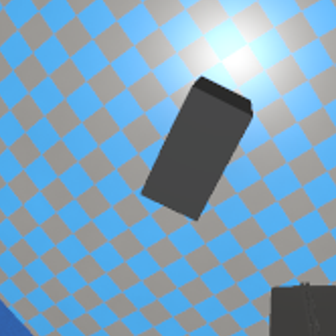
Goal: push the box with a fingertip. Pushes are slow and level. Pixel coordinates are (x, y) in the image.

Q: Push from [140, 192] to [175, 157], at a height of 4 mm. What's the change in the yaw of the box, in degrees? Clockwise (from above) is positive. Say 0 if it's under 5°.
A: 0
